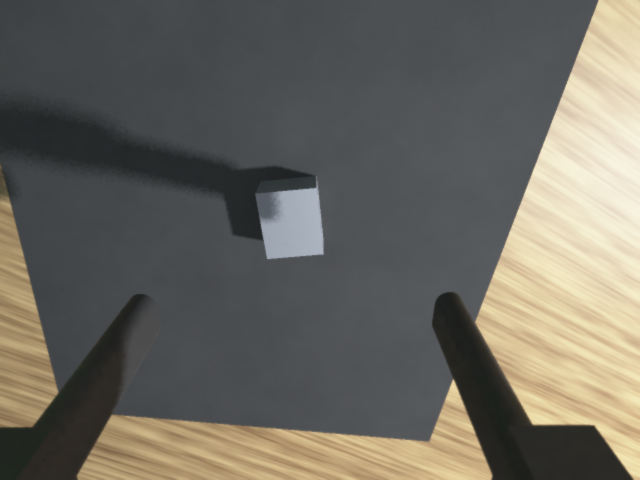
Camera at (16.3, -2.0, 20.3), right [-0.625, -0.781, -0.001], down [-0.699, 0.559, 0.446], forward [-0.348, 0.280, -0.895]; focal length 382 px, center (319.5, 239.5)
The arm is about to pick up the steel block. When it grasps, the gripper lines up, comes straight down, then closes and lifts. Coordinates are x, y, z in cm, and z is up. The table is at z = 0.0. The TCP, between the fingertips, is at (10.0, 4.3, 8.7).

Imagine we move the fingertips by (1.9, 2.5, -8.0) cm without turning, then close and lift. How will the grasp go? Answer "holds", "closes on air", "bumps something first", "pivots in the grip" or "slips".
holds
